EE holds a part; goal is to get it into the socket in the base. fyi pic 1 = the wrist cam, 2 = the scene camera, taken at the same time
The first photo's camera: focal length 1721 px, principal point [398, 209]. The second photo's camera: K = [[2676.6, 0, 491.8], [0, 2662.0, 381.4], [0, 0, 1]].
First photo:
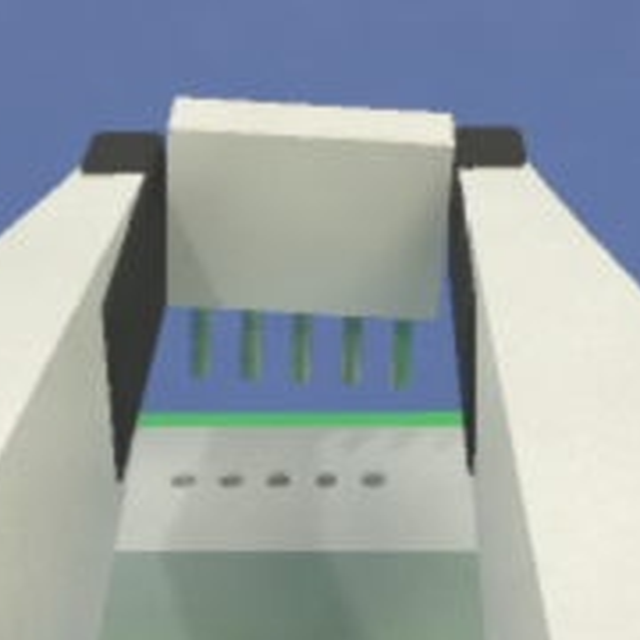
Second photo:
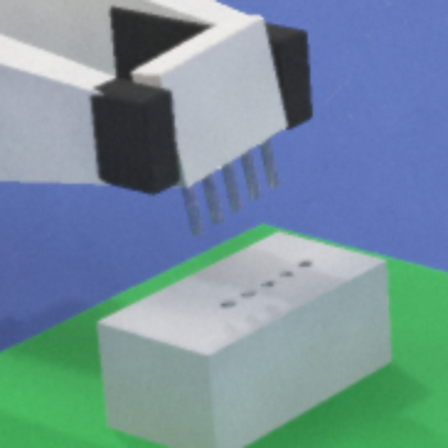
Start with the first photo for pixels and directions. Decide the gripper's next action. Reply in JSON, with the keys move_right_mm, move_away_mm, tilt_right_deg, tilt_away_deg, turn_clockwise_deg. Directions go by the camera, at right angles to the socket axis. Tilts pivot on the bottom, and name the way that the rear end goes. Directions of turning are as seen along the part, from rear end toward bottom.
{"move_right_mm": -2.6, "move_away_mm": 3.3, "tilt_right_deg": -4, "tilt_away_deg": 7, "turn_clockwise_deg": 2}
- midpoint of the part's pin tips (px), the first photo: [299, 378]
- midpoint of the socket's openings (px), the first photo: [278, 478]
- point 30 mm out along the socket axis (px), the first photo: [267, 221]
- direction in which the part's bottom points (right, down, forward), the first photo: [-0.07, 0.87, 0.49]
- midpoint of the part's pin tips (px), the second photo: [237, 209]
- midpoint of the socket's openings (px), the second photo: [267, 283]
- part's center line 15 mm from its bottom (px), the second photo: [217, 126]
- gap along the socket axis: 13.8 mm
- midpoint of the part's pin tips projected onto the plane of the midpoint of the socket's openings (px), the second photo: [242, 285]
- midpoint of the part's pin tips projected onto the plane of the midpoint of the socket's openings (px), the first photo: [303, 494]

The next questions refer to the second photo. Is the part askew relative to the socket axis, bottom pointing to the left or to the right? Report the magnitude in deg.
8° right
